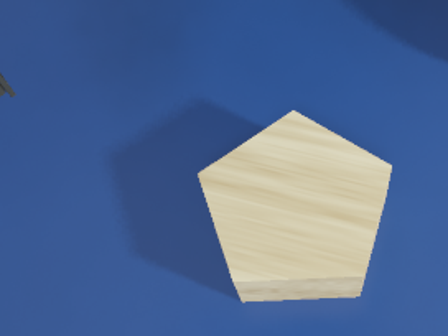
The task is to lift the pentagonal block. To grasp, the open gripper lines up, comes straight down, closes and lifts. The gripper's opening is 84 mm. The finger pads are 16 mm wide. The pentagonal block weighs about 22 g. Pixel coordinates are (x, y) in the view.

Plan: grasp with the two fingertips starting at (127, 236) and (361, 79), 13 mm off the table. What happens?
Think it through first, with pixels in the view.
Way in: clear.
The fingers overlap it by 5 mm from their tips.
Width at the pads: 38 mm
Once gripped, the pads press on it about 20° from head-on.
Weight: about 22 g
Center of mass: (297, 212), 20 mm horizontally from the middle of where it's gripped
The pads can hold that.
Answer: It's held firmly, and lifts cleanly.
